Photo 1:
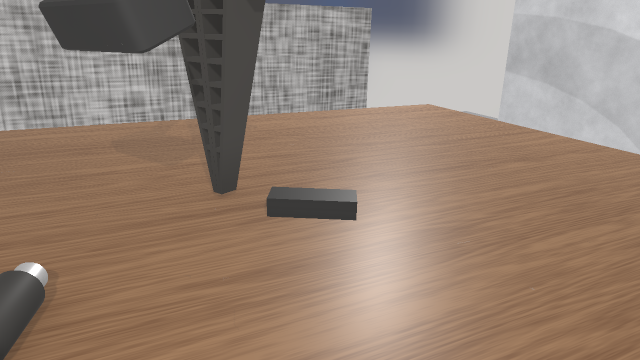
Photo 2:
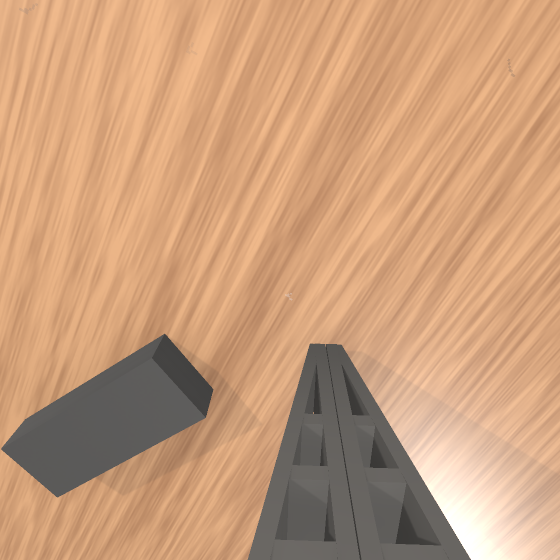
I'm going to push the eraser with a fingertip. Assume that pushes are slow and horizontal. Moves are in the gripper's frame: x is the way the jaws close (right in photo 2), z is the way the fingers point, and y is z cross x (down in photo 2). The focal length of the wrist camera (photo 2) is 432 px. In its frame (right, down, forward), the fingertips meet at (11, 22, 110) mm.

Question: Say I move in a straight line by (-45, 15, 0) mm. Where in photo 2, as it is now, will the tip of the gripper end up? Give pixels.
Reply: (155, 406)

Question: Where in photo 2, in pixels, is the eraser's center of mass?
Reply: (109, 418)

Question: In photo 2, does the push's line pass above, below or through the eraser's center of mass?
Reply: Through it

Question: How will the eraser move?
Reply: It slides along with almost no turn.

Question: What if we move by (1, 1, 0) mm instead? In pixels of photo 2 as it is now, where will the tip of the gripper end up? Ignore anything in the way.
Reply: (329, 369)

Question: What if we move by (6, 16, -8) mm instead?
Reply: (347, 436)
